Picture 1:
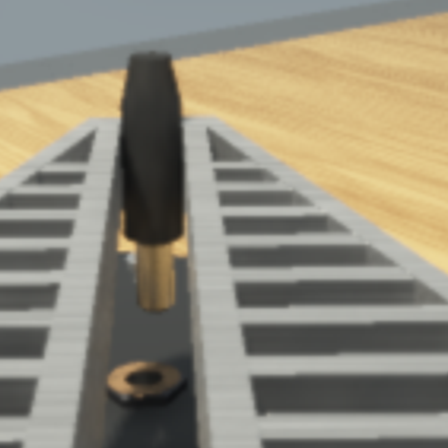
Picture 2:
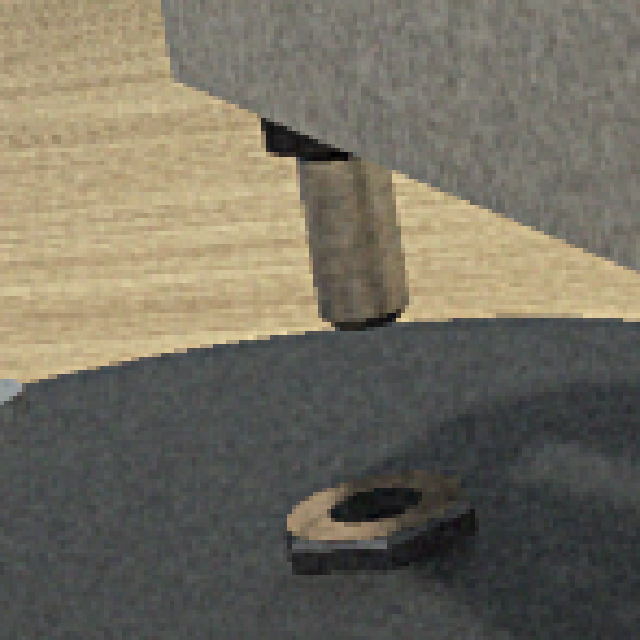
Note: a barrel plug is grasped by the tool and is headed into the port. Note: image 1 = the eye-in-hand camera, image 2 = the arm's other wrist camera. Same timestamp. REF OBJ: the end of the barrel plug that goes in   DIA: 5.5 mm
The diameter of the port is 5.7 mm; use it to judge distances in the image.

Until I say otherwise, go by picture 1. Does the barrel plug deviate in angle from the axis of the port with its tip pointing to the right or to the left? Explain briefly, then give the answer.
Tip at (155, 307)
30 mm back along its center line: (151, 104)
If it were straight, that would be at (140, 104)
The difference has a component of 10.3 px to the right
At about 7.16 px/mm, that's 10.3 / 7.16 = 1.4 mm
Its rear end leans asin(1.4 / 30) = 3° that way, so its tip points to the left
Answer: left
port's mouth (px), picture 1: (144, 378)
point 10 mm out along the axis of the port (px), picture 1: (139, 312)
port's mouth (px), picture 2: (375, 505)
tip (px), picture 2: (366, 321)
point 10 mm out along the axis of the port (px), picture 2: (342, 341)
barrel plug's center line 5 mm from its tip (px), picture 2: (354, 238)
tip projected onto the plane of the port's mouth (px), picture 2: (400, 489)
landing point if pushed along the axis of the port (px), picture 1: (160, 375)
